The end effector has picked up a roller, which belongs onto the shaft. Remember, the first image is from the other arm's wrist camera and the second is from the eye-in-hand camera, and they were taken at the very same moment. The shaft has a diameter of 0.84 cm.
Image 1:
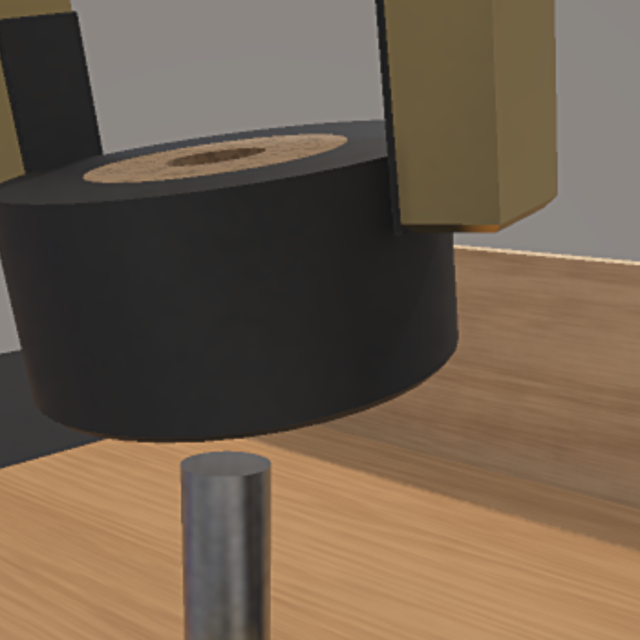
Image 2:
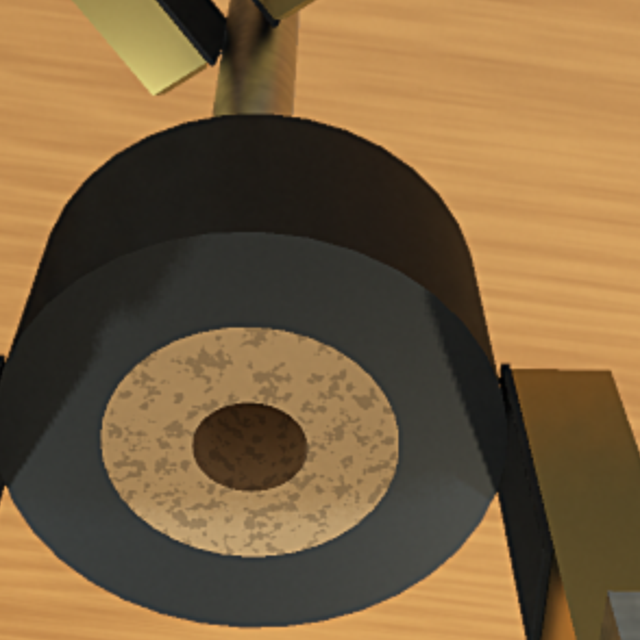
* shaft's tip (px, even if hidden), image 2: (243, 198)
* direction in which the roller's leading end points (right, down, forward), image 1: [0.13, 0.91, 0.39]
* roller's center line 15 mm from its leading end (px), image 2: (251, 413)

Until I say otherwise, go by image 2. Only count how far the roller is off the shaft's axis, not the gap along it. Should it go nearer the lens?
Yes

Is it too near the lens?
No

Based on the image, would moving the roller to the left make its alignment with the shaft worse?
No

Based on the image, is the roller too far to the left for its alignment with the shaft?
No
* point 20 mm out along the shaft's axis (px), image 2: (226, 361)

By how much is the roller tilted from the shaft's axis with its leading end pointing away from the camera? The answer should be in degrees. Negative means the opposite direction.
+10

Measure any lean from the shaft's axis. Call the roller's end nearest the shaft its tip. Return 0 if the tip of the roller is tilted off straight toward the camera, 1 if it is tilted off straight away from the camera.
1
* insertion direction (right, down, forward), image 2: [0.04, -0.58, 0.81]
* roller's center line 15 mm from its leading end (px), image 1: (221, 202)
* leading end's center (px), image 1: (244, 363)

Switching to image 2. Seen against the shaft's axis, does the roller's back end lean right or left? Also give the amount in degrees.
right, 1 deg

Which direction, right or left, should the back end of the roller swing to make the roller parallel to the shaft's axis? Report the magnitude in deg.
left, 1 deg
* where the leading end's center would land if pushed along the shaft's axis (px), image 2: (263, 238)
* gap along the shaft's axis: 8.3 mm
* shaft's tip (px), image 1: (225, 463)
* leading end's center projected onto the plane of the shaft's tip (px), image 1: (245, 448)
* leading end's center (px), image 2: (258, 301)

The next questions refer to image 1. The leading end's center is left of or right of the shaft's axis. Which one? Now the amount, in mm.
right, 1.8 mm

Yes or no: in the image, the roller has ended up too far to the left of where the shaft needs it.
No
